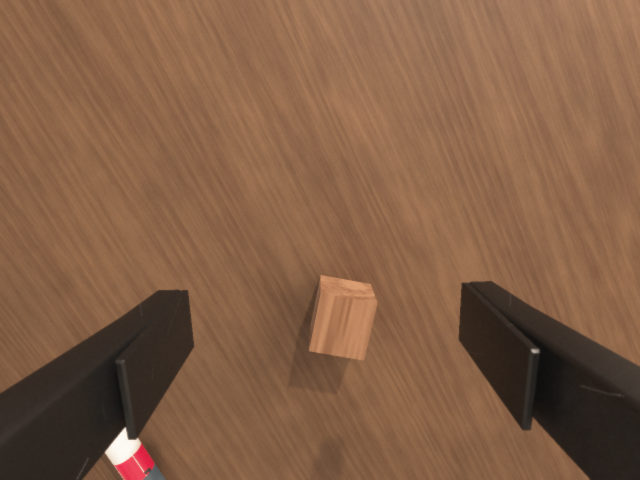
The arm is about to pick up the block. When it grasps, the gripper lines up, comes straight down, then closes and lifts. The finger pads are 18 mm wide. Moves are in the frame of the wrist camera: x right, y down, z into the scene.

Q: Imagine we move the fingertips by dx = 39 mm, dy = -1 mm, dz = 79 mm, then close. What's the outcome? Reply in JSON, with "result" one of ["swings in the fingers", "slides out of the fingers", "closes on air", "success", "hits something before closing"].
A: {"result": "hits something before closing"}

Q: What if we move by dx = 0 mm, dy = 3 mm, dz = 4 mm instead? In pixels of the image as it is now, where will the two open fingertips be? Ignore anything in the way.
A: (196, 326) and (454, 319)

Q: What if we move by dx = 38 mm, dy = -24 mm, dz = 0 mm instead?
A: (319, 237) and (587, 230)

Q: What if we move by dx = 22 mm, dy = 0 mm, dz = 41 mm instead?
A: (280, 298) and (479, 293)
